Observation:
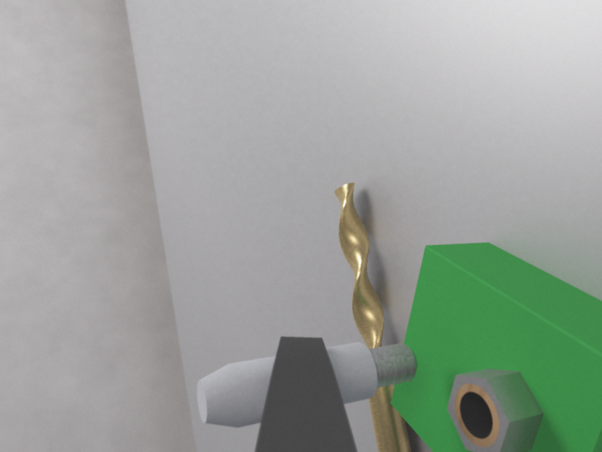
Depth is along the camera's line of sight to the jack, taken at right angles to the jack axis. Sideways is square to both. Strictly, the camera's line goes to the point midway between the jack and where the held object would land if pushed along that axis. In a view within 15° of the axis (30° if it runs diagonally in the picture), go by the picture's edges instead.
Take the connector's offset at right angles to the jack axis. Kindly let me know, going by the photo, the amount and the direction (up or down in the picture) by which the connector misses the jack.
Up, 14.5 mm

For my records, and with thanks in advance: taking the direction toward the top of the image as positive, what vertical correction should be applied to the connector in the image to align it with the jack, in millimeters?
-14.5 mm

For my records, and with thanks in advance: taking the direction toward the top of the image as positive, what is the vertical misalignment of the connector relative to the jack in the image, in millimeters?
+14.5 mm

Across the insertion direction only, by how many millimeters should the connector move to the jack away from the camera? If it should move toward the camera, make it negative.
-18.7 mm

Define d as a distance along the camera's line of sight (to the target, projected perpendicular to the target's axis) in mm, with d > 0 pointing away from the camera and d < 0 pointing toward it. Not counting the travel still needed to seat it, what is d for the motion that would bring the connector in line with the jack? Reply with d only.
-18.7

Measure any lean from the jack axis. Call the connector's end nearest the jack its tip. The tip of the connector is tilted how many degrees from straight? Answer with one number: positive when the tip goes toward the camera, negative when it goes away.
+2°
